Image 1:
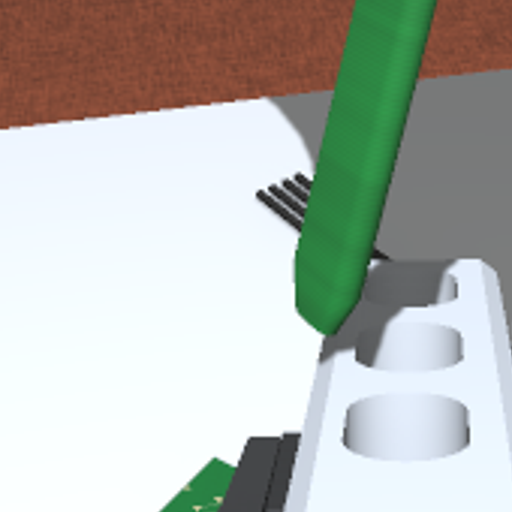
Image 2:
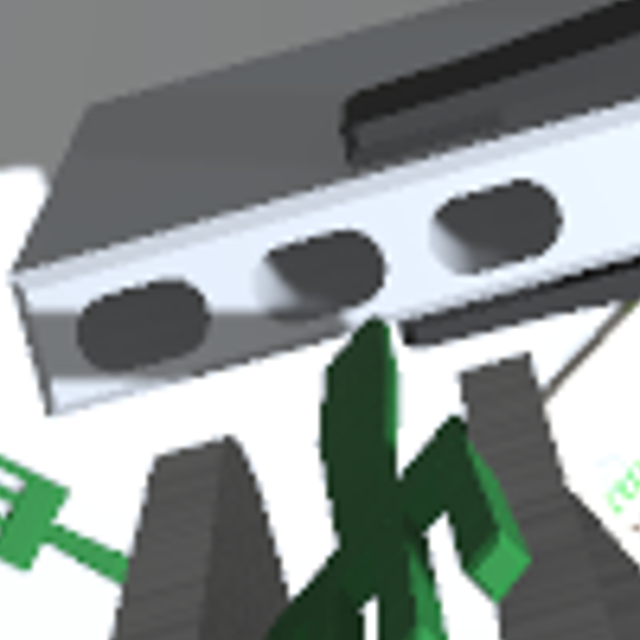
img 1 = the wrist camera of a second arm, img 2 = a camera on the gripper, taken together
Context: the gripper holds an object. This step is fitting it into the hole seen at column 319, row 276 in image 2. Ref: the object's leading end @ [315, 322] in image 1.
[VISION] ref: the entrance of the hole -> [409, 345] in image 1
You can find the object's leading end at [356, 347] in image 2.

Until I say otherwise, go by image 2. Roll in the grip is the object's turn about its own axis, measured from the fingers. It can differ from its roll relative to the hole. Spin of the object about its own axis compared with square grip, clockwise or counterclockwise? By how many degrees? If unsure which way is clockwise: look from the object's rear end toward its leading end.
counterclockwise, 32°
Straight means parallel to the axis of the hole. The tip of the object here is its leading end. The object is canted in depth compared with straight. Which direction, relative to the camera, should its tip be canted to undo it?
Toward the camera
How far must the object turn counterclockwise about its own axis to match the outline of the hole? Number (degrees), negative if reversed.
-31
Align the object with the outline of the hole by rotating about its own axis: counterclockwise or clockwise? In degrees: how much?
clockwise, 31°
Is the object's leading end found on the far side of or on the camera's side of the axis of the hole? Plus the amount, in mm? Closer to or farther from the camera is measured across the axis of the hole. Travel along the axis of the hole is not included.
far side, 7.2 mm
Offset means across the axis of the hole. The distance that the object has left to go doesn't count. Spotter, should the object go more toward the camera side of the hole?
Yes
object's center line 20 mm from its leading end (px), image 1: [371, 99]
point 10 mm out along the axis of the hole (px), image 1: [408, 234]
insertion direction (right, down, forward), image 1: [0.01, 0.95, 0.30]
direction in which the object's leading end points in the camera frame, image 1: [-0.24, 0.90, 0.36]
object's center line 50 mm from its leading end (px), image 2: [359, 406]
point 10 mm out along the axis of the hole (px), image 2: [318, 307]
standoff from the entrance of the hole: 2.8 mm
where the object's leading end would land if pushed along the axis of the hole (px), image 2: [355, 338]
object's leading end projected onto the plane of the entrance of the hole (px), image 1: [316, 353]
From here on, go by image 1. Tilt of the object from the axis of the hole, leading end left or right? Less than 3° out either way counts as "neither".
left
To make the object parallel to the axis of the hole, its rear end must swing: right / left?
left
